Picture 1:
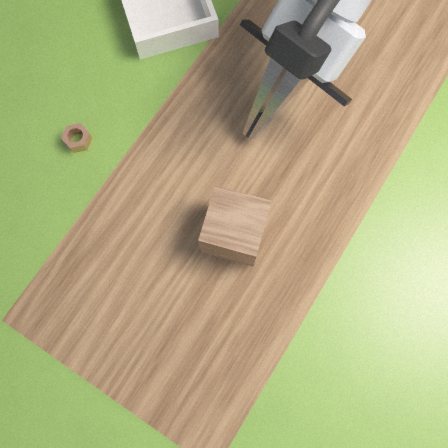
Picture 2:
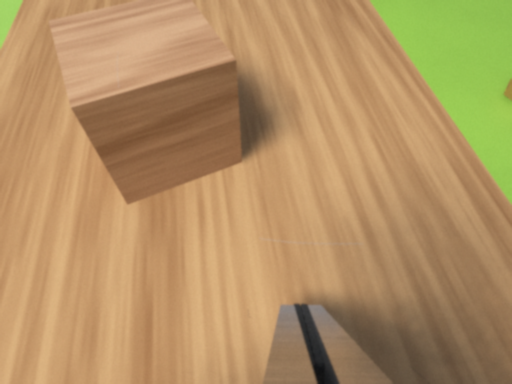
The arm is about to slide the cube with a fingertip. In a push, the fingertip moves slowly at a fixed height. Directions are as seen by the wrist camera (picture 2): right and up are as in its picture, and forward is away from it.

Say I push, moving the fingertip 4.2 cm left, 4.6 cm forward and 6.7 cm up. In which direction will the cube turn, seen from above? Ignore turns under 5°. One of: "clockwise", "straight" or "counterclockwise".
counterclockwise

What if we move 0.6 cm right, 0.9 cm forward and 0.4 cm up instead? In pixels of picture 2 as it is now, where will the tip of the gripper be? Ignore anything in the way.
(314, 294)
